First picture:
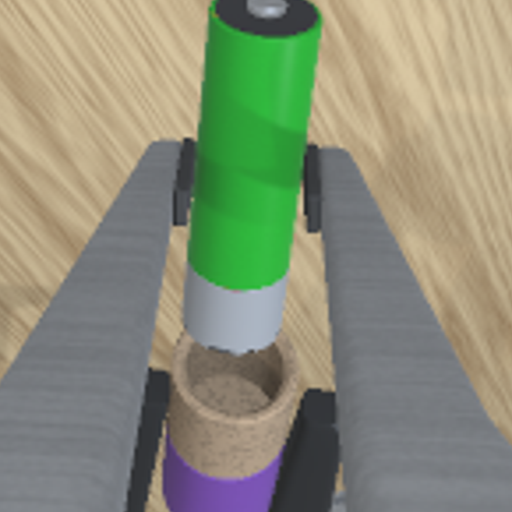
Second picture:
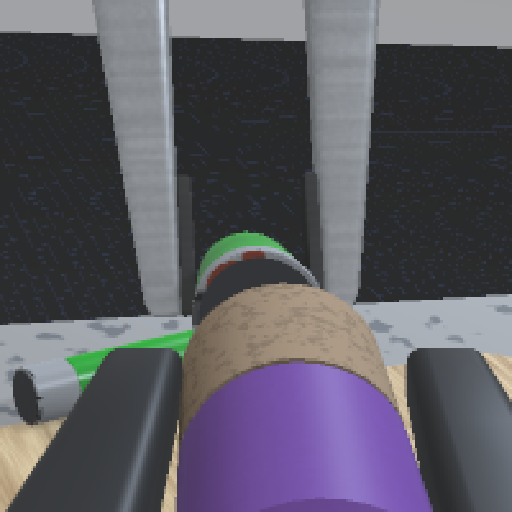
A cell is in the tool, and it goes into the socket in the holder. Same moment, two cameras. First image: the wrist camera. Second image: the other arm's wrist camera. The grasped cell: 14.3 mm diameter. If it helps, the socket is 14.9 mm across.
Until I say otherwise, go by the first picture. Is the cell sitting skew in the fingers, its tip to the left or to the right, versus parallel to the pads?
Left

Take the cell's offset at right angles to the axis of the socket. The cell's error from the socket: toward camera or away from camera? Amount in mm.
Toward camera, 0.9 mm.

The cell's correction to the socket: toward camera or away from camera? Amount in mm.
Away from camera, 0.9 mm.

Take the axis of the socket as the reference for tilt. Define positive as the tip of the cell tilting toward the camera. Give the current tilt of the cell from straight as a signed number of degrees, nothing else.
16

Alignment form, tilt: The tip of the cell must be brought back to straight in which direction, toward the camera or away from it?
The tip must be brought back 16° away from the camera.
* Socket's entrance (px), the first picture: (235, 363)
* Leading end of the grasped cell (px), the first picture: (231, 320)
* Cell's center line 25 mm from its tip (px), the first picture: (247, 176)
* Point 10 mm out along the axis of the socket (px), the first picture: (241, 327)
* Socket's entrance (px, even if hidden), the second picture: (282, 376)
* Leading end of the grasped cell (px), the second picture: (259, 318)
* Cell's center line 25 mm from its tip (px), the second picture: (252, 296)
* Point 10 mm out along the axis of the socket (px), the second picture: (276, 334)
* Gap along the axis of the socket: 12.6 mm
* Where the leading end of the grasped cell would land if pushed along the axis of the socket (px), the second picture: (265, 369)
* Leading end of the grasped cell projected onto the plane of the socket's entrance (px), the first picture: (224, 367)
